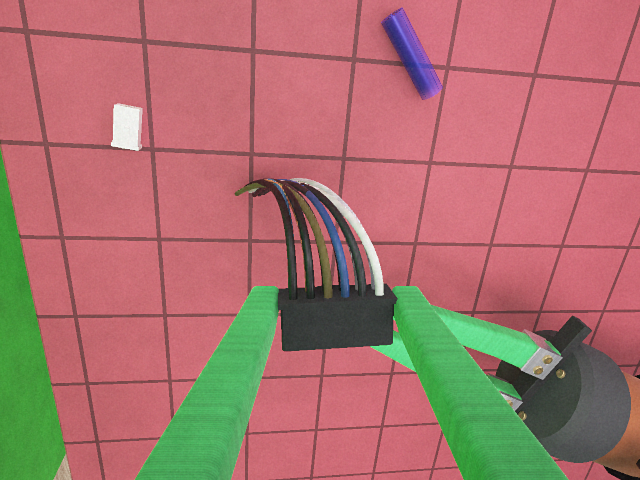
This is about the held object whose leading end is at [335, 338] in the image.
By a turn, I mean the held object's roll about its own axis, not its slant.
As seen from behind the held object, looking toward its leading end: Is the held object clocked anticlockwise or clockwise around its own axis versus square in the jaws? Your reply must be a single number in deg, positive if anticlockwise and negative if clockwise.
6

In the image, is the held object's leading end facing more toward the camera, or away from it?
away
